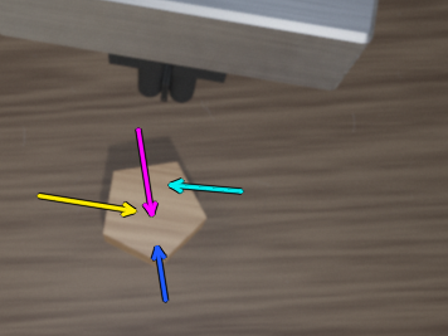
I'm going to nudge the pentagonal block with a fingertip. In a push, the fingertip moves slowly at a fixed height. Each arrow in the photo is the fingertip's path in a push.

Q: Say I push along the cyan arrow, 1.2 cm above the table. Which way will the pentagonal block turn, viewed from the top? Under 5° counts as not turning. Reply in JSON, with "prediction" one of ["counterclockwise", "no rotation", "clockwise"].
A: {"prediction": "counterclockwise"}
